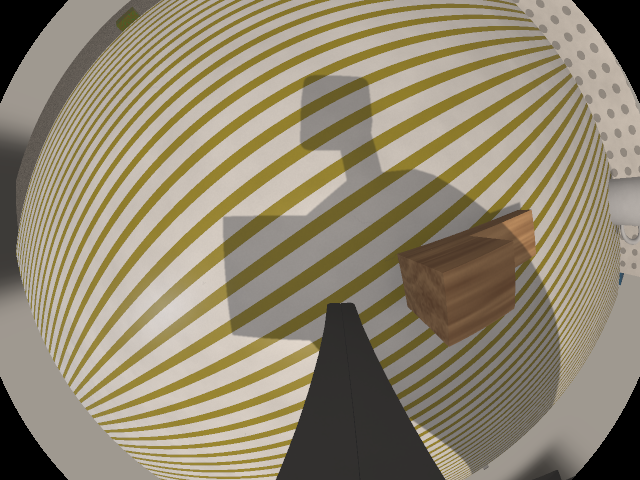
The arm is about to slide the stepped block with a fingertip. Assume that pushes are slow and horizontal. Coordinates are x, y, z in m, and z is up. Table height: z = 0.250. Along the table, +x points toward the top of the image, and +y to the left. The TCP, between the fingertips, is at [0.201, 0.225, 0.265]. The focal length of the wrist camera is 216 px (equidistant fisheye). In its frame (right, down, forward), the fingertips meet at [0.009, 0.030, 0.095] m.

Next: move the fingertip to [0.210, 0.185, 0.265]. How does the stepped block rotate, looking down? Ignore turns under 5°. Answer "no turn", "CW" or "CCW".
no turn

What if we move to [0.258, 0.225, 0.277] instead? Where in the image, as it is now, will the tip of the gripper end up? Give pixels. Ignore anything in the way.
[344, 170]
